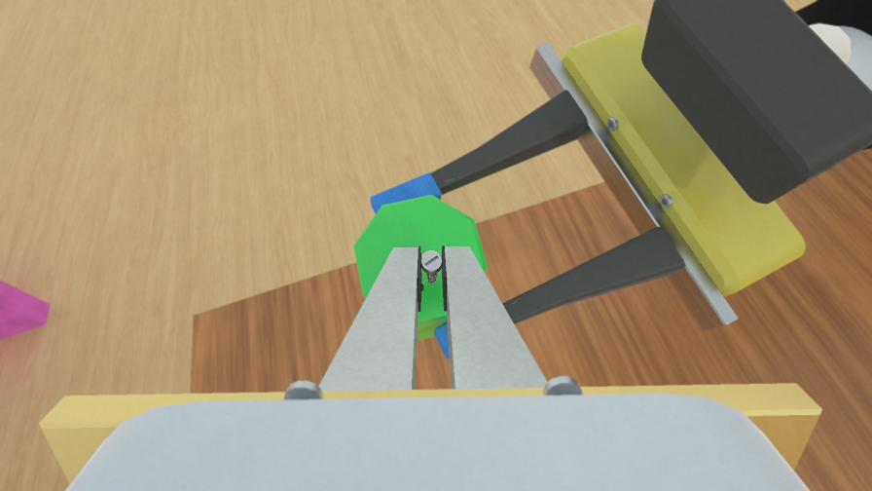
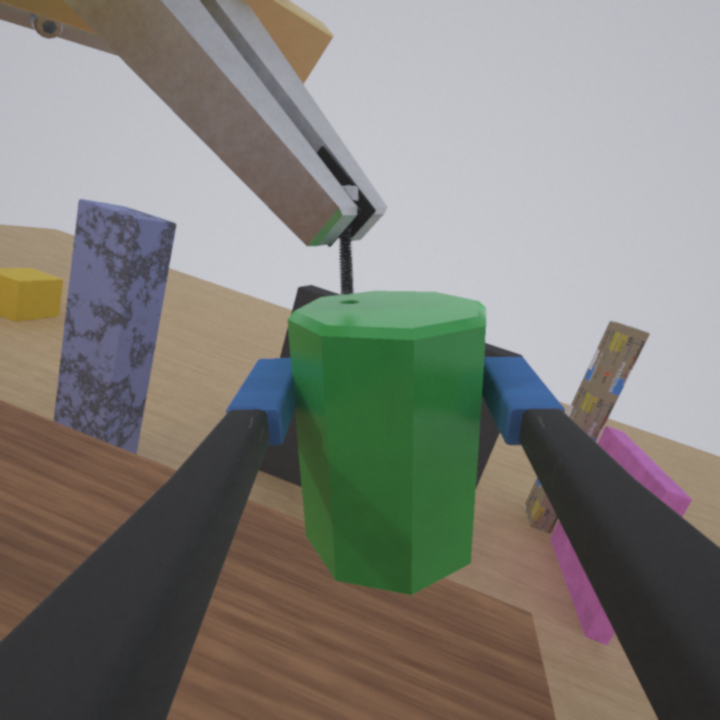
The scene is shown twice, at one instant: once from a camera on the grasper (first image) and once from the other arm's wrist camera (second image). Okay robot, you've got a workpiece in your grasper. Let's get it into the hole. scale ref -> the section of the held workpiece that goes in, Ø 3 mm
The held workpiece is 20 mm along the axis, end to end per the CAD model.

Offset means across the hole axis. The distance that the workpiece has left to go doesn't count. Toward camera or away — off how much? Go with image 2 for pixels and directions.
4 mm toward the camera.
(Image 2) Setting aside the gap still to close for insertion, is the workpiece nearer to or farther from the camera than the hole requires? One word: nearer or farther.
nearer
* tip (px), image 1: (431, 278)
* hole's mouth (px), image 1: (418, 286)
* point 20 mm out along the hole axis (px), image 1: (415, 271)
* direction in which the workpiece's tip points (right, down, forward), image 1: [-0.01, 0.29, 0.96]
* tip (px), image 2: (347, 293)
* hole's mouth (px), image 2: (349, 302)
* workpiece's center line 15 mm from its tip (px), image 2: (344, 216)
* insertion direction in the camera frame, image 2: [0.03, 0.95, 0.32]
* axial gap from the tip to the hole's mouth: 3 mm
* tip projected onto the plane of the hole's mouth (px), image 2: (347, 306)
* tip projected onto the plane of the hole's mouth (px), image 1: (431, 280)
